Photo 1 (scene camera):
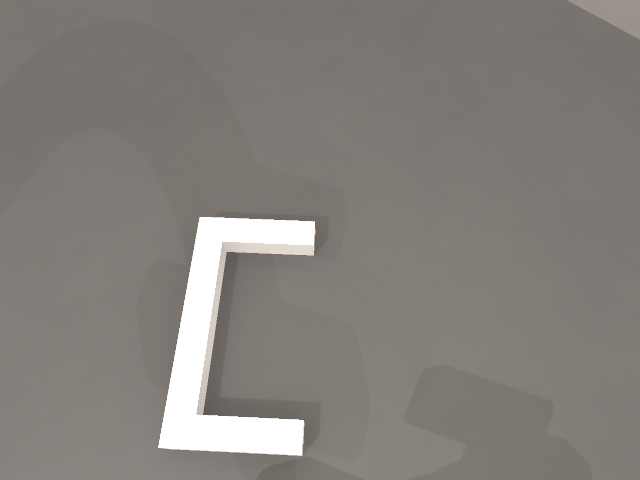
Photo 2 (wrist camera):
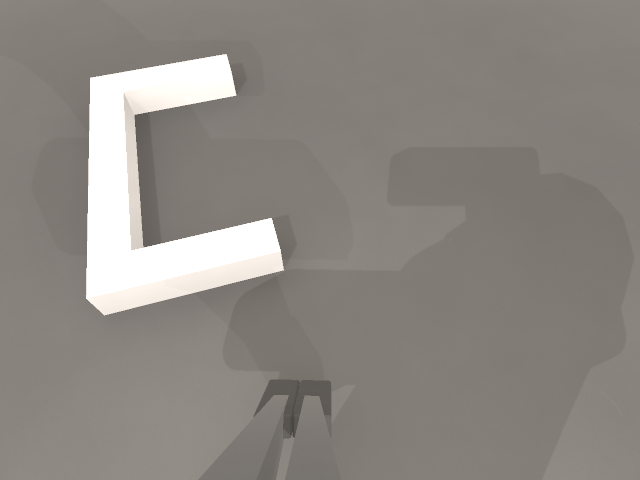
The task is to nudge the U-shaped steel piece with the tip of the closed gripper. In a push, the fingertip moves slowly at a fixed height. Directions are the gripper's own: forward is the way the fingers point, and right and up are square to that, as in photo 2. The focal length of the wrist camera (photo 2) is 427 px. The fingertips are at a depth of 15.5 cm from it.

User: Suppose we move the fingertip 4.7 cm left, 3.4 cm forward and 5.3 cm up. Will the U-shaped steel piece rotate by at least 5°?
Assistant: No.
